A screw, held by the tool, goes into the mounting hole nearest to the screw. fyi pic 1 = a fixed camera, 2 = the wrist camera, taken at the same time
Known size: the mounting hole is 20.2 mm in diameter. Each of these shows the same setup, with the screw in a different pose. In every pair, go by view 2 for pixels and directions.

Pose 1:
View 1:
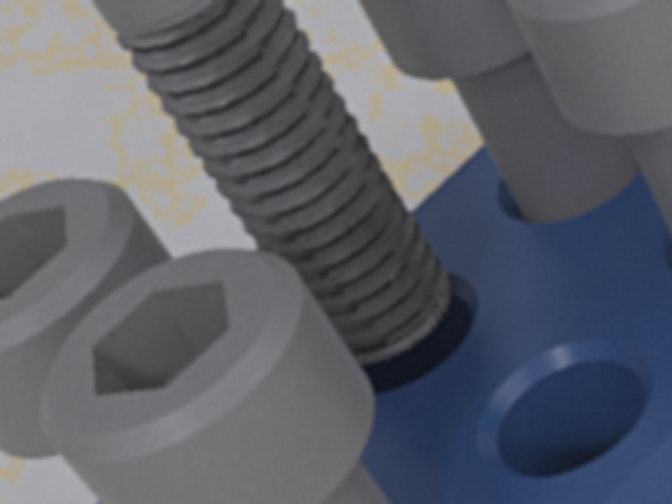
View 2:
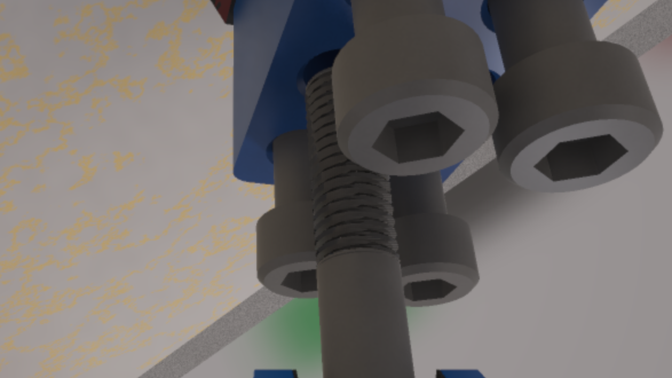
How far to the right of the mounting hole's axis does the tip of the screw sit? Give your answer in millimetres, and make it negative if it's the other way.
0.0

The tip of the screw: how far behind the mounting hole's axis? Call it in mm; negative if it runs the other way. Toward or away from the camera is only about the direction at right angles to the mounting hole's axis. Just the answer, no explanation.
0.0

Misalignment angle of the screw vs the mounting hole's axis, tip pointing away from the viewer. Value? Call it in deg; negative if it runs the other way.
0
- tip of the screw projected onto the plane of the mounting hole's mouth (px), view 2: [340, 78]

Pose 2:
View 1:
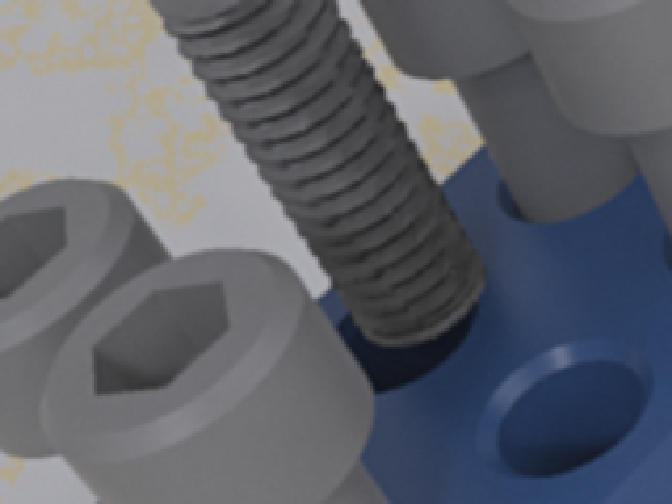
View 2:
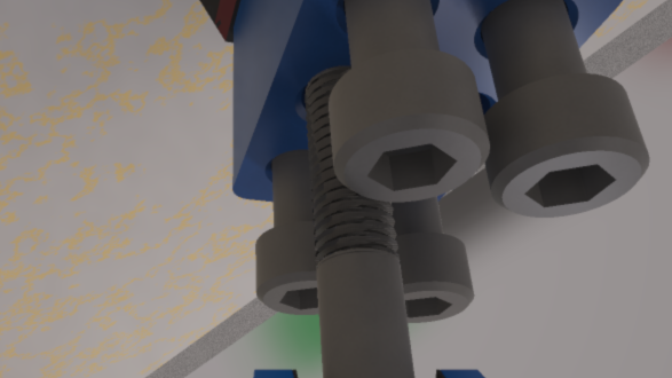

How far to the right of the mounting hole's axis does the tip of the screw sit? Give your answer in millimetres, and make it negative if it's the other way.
1.3

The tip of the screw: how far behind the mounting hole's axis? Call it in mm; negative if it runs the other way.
-6.1

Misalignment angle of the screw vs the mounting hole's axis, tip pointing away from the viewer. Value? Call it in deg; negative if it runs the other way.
0
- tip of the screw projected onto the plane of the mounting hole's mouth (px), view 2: [340, 87]

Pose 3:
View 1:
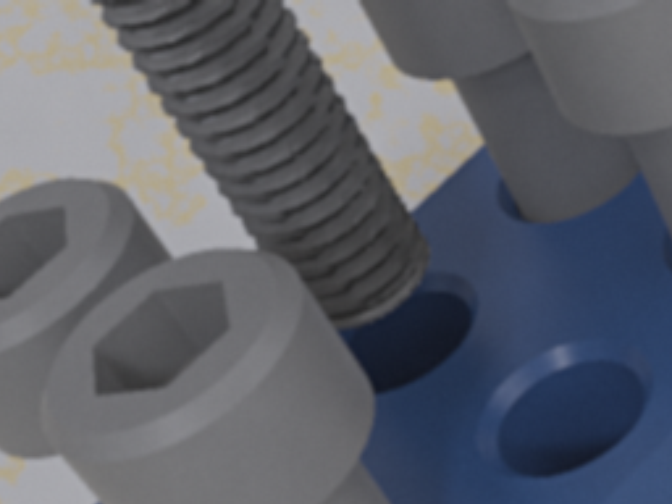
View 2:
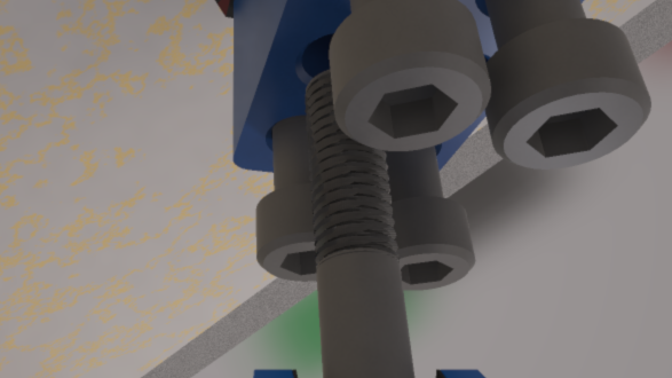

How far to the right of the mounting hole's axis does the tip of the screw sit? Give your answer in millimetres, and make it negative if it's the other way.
0.0

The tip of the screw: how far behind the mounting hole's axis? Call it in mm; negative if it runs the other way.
0.0

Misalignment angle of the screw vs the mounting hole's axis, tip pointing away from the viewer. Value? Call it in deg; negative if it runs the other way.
0
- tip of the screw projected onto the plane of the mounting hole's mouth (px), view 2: [337, 63]

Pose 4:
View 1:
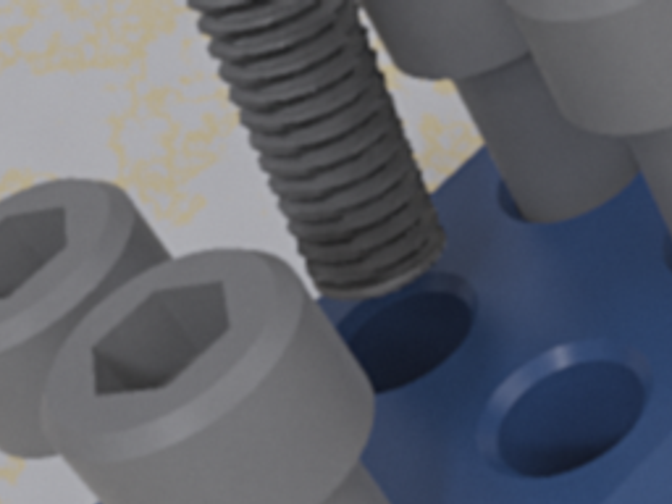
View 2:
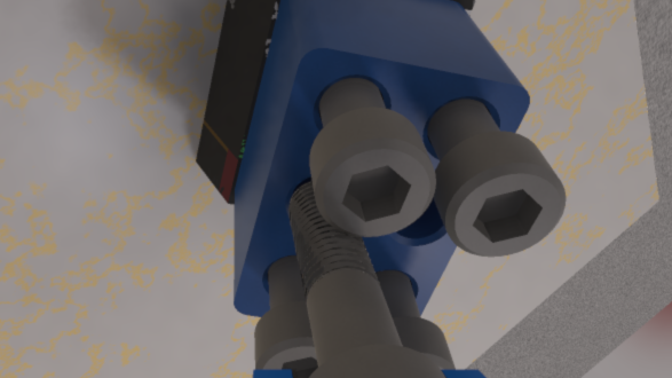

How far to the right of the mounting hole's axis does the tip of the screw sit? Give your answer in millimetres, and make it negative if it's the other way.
-1.0

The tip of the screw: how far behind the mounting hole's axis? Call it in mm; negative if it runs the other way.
-4.9

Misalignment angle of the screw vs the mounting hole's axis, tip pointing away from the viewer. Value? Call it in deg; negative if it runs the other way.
9
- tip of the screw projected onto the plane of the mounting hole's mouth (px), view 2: [315, 191]

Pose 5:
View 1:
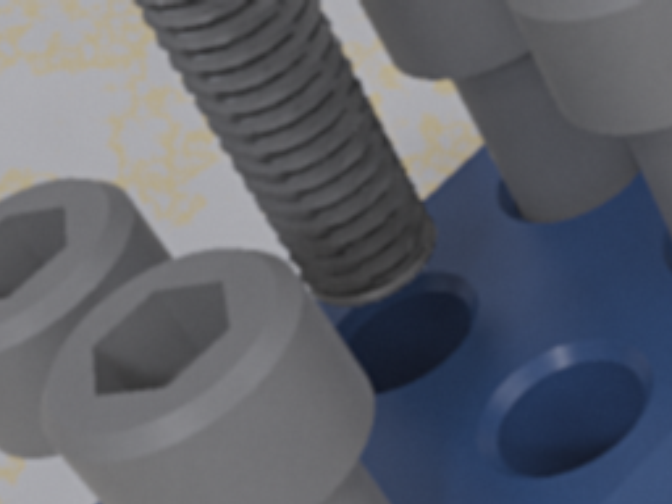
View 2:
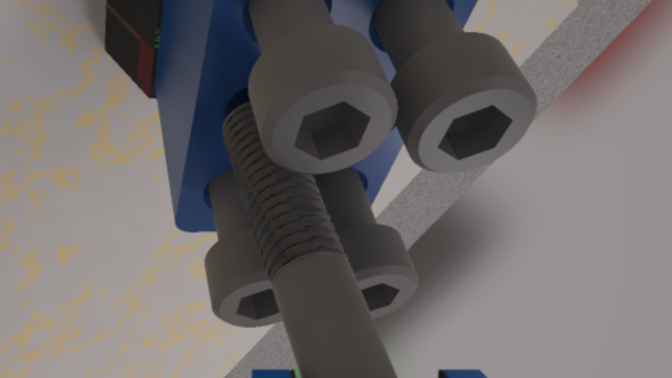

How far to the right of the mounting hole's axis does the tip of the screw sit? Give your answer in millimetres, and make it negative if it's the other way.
-2.2

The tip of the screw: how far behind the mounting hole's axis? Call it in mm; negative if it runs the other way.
-5.2
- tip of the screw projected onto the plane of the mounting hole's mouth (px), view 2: [248, 103]

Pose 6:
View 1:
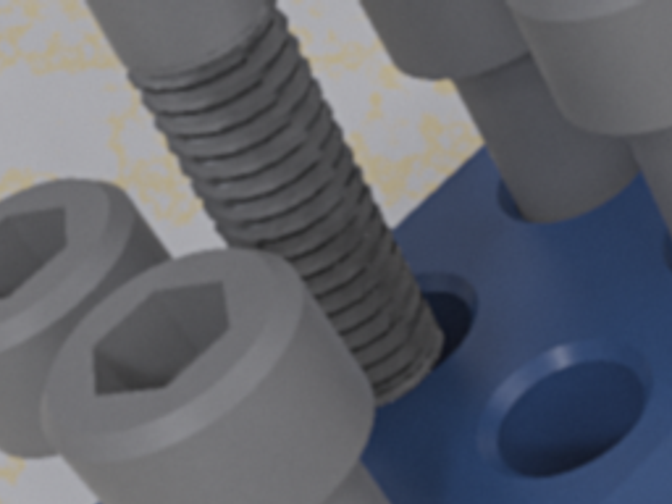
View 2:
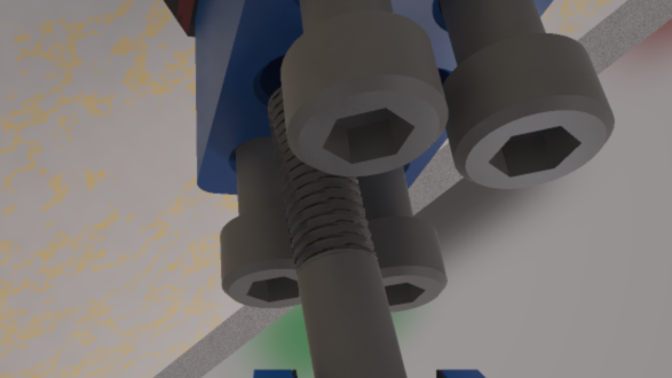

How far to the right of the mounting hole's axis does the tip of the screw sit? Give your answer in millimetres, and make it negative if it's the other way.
0.6

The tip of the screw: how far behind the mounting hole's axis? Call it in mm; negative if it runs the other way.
6.8

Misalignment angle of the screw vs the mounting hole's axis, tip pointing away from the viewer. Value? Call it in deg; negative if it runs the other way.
2
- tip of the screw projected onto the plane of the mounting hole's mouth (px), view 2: [301, 99]
